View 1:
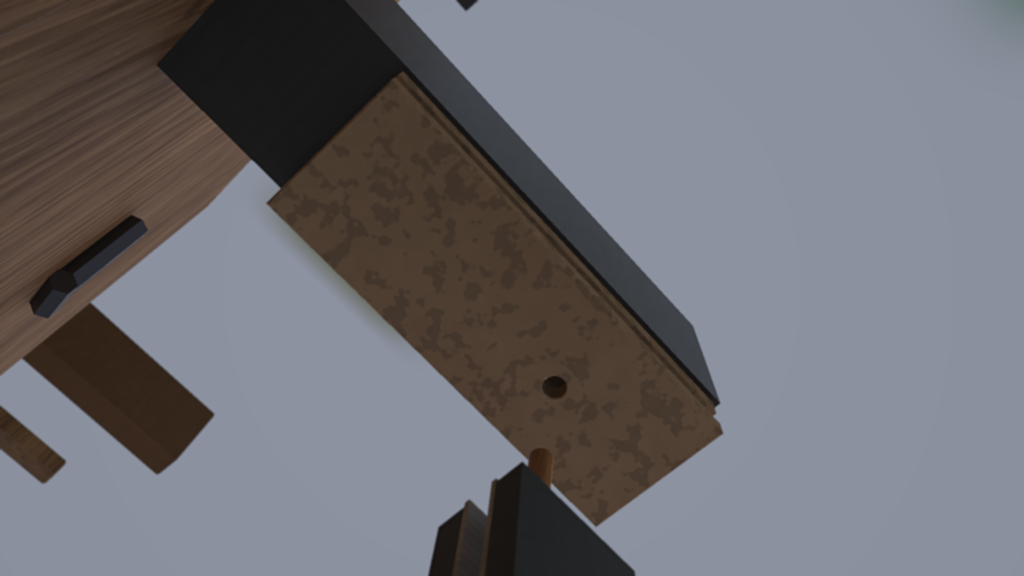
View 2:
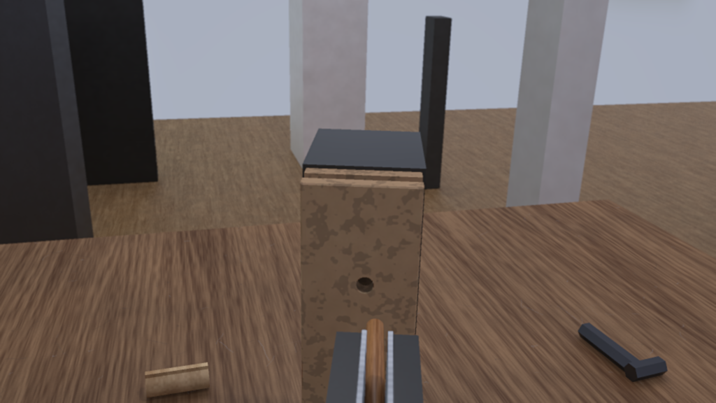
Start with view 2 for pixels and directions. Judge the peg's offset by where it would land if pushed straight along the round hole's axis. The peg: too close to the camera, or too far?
Too close
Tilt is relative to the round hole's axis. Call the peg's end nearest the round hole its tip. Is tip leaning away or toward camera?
toward
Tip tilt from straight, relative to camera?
2° toward the camera.
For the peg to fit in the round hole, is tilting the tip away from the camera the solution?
Yes
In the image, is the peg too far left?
No
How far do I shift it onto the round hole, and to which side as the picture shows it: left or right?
3 mm to the left
